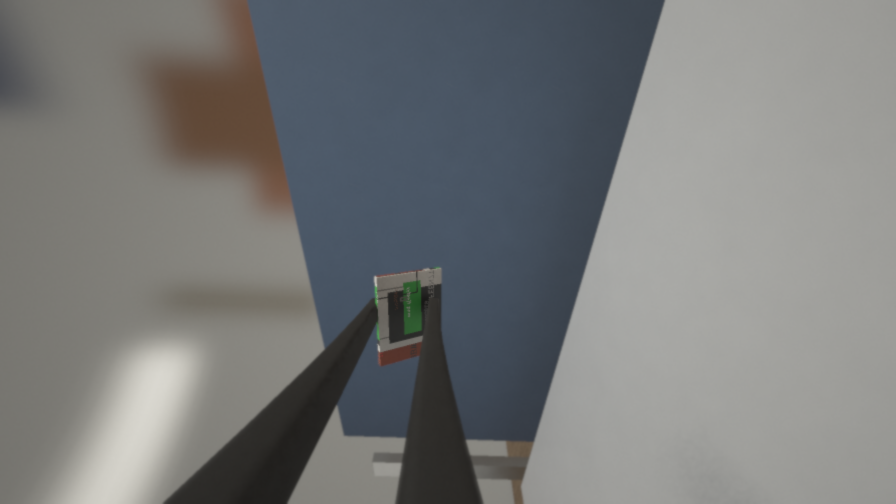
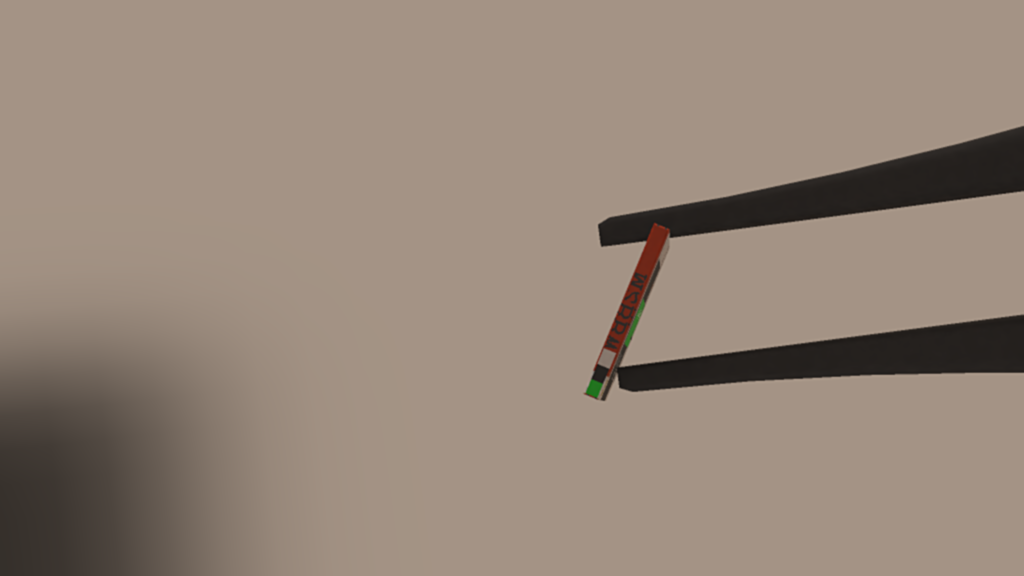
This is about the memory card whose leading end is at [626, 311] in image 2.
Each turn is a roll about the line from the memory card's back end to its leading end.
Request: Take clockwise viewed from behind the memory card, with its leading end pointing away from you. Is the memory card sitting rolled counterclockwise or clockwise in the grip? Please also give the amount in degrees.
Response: Counterclockwise, 30°

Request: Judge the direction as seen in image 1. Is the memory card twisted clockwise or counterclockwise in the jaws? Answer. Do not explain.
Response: Counterclockwise
